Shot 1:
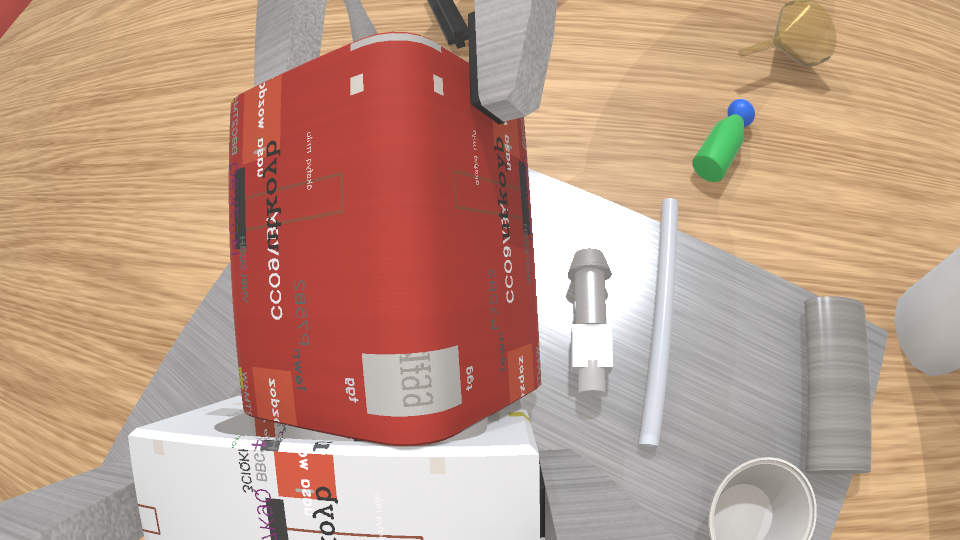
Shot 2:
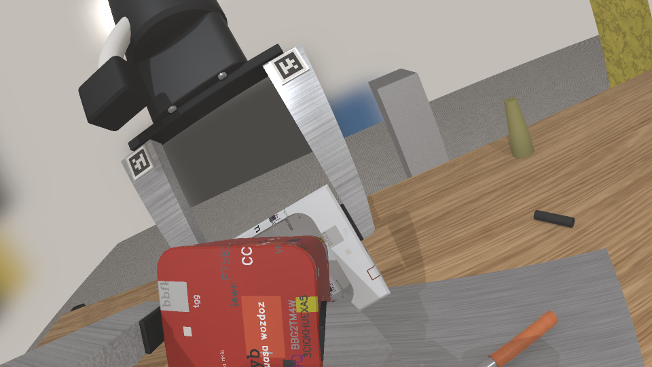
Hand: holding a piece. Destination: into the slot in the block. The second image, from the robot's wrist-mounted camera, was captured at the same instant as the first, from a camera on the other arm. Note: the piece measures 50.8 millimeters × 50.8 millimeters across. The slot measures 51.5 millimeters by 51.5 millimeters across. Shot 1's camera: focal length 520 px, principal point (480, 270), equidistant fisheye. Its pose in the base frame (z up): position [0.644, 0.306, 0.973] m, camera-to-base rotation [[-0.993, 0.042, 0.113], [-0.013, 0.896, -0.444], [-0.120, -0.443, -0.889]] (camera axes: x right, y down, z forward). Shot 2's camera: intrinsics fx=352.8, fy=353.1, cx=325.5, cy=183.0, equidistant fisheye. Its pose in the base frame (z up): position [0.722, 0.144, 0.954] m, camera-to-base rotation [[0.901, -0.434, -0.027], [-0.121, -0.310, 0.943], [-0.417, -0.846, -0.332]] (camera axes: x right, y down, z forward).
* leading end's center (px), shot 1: (396, 400)
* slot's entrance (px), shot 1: (366, 410)
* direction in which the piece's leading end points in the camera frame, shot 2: [0.06, 0.10, 0.99]
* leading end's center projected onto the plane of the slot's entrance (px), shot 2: (277, 288)
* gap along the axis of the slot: 2.0 mm
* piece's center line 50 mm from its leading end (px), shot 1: (381, 165)
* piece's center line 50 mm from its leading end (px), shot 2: (248, 316)
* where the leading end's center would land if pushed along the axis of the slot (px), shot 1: (396, 409)
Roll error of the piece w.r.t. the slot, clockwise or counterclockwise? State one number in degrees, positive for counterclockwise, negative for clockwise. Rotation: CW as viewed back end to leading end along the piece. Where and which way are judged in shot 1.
-26.9
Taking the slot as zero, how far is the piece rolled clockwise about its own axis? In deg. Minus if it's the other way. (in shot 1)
26.9
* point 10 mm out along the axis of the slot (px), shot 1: (364, 364)
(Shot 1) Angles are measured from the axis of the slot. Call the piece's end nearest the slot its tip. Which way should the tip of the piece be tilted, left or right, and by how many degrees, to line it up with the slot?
Left, 2.3 degrees
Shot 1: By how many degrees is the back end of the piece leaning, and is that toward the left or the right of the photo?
2.3°, toward the left.
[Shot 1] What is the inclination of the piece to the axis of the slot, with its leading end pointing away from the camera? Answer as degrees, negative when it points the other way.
3.3
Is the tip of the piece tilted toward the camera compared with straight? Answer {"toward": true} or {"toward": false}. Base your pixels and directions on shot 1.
{"toward": false}
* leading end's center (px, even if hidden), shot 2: (276, 289)
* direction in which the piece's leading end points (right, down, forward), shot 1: [0.06, 1.00, -0.01]
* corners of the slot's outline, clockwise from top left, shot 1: (197, 431), (299, 390), (490, 390), (485, 441)
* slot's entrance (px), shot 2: (286, 279)
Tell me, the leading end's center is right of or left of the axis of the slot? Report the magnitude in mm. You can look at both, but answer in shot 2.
left, 4.4 mm
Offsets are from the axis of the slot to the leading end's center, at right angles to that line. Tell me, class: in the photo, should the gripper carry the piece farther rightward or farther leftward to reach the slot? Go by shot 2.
It should carry it farther rightward.
